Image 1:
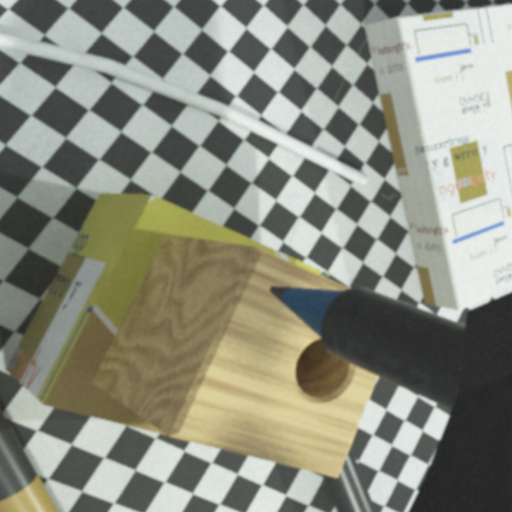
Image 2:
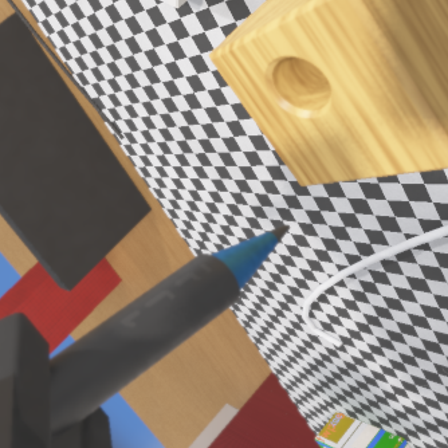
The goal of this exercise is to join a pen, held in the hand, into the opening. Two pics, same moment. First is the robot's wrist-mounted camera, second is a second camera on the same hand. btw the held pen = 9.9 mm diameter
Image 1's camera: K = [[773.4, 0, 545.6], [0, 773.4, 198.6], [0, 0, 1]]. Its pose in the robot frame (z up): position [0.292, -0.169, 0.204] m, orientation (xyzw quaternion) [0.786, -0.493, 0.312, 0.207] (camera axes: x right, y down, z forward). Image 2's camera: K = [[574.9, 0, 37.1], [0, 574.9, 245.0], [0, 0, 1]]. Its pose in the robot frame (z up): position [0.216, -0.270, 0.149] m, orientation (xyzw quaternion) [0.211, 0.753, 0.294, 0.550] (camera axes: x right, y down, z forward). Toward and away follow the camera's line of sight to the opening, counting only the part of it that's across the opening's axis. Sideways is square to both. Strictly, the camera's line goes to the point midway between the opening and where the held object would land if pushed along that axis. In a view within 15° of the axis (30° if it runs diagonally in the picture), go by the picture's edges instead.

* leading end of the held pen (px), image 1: (272, 289)
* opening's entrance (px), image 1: (325, 368)
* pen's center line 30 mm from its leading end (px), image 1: (411, 346)
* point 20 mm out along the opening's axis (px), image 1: (388, 390)
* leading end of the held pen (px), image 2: (287, 226)
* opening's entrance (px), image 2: (297, 87)
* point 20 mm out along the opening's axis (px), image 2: (219, 167)
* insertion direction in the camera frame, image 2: [0.70, -0.67, 0.22]
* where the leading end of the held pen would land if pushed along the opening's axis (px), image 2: (324, 186)
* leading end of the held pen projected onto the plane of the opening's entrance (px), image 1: (242, 282)

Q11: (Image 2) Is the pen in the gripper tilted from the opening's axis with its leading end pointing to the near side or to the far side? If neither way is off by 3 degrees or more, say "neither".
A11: far side

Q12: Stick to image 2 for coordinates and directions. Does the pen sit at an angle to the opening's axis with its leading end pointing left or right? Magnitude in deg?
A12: right, 10 degrees

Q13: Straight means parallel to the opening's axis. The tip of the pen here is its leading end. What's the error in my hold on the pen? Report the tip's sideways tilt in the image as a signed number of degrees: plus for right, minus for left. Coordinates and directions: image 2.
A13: 10°

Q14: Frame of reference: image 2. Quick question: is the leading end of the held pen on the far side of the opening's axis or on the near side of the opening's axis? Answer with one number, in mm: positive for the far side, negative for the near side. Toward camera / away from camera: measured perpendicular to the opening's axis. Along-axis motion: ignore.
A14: 16.0

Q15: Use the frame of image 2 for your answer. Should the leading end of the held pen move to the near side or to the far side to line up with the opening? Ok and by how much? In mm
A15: near side, 16.0 mm
